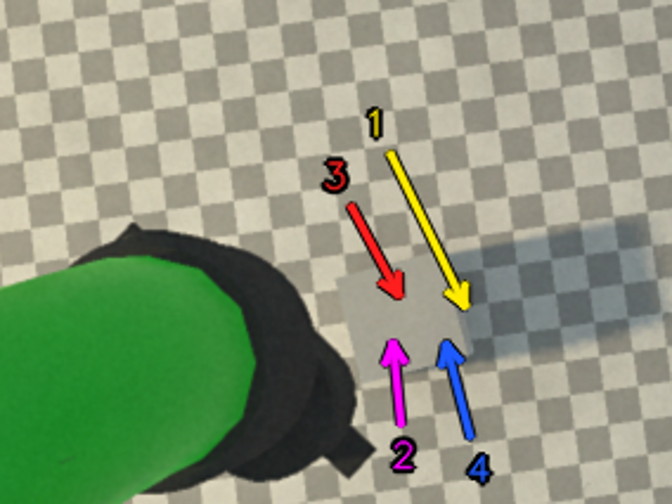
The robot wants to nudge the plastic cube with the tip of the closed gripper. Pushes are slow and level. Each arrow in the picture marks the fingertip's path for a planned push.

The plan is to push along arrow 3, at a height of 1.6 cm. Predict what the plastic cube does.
It slides along with almost no turn.
